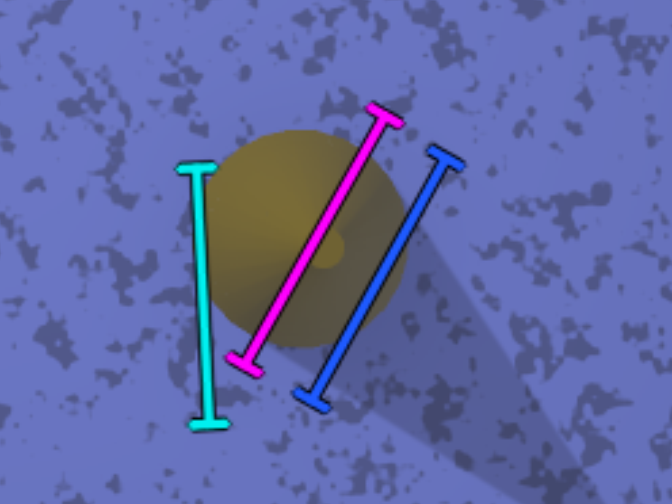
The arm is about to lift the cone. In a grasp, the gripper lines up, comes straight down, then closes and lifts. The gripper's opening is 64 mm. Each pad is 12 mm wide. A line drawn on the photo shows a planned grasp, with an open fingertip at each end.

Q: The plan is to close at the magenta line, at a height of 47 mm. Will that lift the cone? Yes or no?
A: Yes
